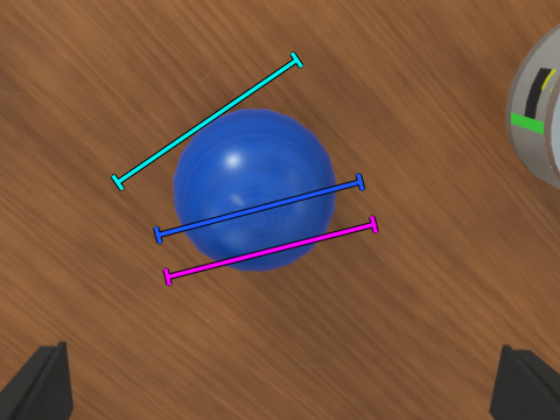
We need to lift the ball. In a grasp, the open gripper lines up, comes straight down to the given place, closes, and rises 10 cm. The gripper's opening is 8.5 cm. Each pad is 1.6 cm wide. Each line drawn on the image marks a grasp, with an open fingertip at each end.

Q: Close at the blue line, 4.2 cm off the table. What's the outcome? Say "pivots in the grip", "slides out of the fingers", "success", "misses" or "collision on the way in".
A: success
